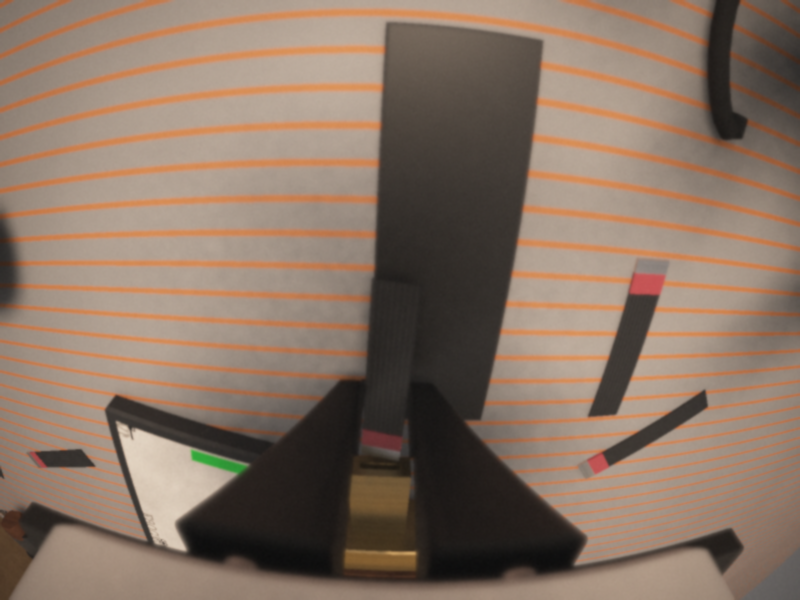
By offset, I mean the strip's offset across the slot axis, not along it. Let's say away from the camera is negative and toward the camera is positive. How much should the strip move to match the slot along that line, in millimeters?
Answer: +2 mm

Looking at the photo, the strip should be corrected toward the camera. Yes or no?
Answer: Yes

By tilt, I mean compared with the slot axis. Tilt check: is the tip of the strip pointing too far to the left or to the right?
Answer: left

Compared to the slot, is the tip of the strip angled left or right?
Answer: Left.

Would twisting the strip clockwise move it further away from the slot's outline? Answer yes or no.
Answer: Yes

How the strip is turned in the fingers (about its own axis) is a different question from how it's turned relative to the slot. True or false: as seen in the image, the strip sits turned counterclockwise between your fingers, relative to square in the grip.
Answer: False

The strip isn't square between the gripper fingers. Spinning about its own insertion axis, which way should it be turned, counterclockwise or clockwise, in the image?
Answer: counterclockwise
